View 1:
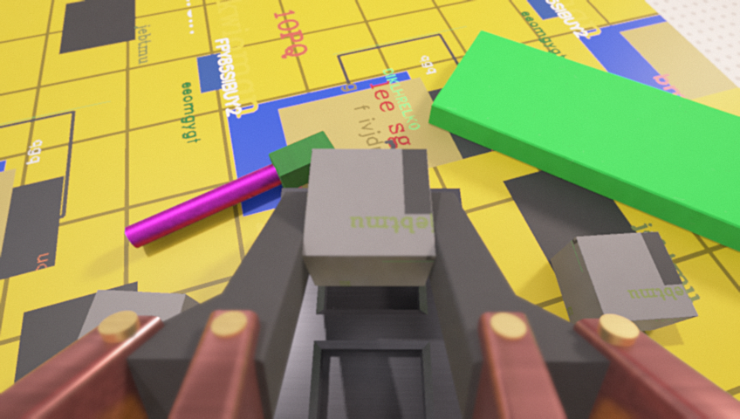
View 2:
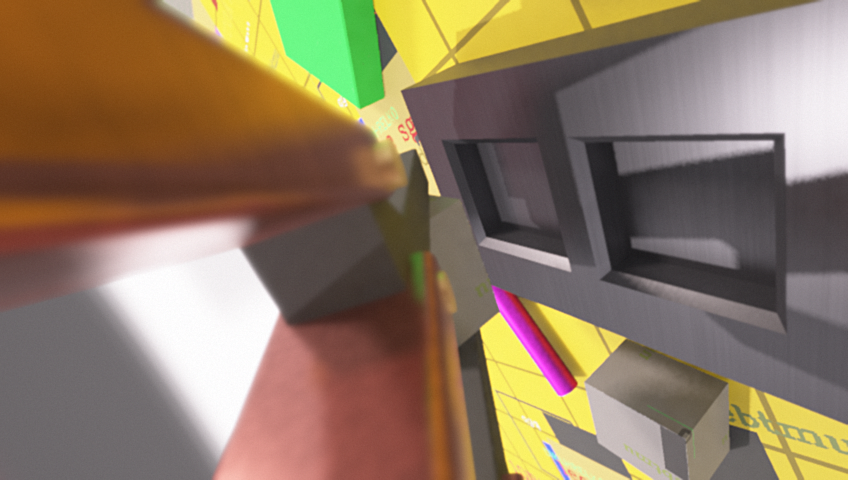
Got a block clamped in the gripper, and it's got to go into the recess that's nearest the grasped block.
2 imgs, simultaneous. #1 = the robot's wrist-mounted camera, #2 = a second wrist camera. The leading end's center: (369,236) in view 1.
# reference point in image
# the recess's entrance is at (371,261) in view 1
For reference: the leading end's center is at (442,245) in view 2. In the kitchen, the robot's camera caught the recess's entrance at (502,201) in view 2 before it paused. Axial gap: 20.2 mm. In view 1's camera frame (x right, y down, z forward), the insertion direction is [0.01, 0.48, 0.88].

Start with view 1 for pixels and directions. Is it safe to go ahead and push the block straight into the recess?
Yes. It's lined up and straight, so slide it straight in.
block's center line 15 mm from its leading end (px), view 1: (369,209)
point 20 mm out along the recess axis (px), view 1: (371,235)
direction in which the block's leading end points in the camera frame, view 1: [0.01, 0.48, 0.88]
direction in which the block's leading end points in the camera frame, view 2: [0.76, -0.51, 0.39]
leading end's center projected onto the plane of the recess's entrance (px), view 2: (503,203)
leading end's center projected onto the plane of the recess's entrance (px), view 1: (370,262)

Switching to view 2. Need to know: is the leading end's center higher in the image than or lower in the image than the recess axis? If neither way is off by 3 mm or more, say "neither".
neither

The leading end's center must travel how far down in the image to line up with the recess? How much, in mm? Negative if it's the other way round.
-0.6
